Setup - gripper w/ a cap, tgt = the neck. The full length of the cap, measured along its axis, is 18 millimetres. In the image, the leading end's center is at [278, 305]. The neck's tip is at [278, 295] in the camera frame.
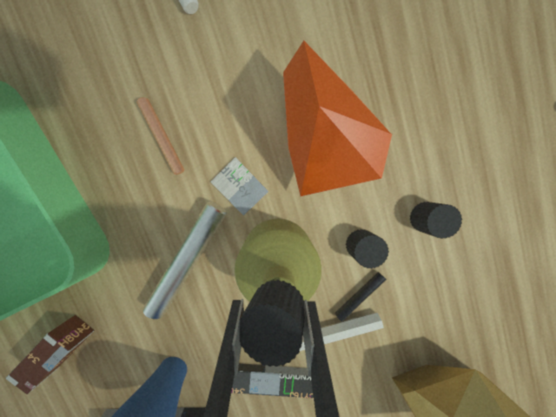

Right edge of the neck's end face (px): [297, 294]
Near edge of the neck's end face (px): [278, 277]
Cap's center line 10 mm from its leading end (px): [273, 320]
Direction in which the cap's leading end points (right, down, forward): [0.18, -0.12, 0.98]
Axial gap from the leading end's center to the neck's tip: 8.5 mm
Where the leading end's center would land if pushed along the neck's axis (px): [278, 294]
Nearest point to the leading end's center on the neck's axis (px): [278, 305]
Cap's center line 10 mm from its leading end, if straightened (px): [279, 321]
